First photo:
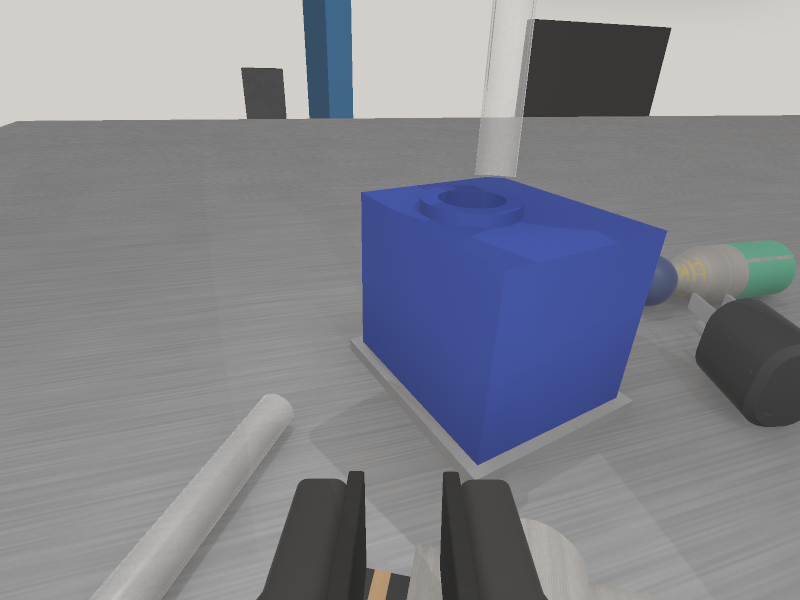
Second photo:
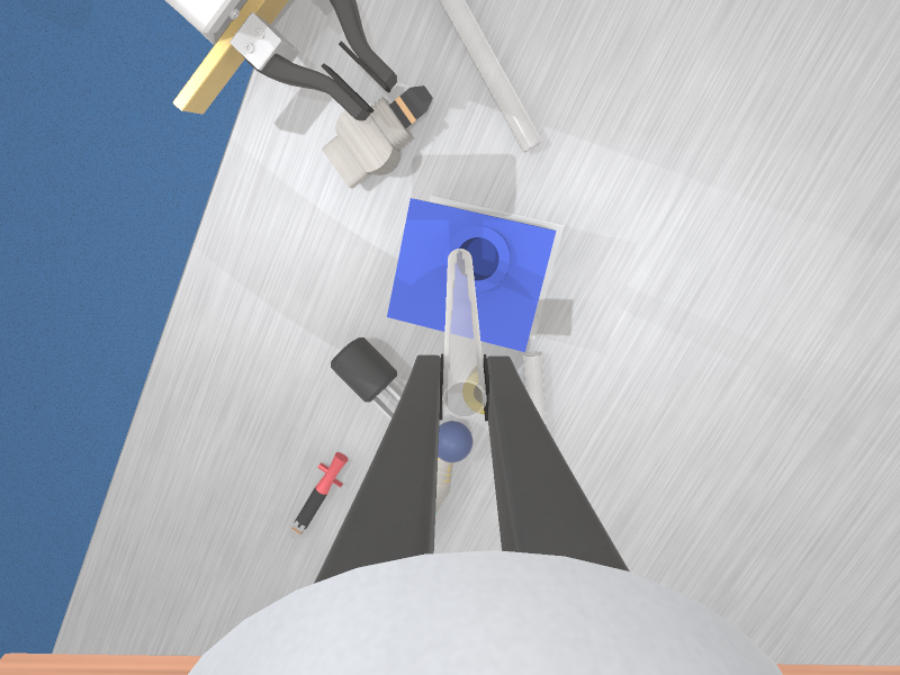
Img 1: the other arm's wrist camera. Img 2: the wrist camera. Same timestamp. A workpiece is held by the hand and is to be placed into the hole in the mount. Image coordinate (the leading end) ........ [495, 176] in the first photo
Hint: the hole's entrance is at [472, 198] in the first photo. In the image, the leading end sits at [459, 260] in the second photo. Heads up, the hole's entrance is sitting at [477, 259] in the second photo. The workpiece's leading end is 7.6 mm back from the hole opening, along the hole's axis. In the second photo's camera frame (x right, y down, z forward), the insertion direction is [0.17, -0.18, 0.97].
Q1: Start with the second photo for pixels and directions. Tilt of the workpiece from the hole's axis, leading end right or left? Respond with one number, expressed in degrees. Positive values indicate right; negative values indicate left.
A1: -9

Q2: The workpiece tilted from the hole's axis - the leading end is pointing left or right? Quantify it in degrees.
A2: left, 9°

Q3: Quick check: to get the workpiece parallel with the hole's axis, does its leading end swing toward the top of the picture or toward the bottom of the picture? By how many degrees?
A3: down, 12°

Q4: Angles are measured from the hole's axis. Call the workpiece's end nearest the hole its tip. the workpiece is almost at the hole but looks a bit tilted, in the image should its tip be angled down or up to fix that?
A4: its tip should be angled down.

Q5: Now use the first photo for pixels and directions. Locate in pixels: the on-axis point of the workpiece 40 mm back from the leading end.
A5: [513, 15]

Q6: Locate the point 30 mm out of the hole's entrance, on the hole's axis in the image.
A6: [483, 85]

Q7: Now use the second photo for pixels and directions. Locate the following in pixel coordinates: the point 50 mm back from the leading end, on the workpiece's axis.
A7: [461, 296]

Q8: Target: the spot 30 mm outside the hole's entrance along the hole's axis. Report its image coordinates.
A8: [468, 262]

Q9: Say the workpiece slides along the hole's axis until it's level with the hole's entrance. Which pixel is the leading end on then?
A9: [462, 259]

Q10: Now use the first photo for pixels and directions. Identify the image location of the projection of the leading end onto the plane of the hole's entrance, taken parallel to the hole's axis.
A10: [491, 203]
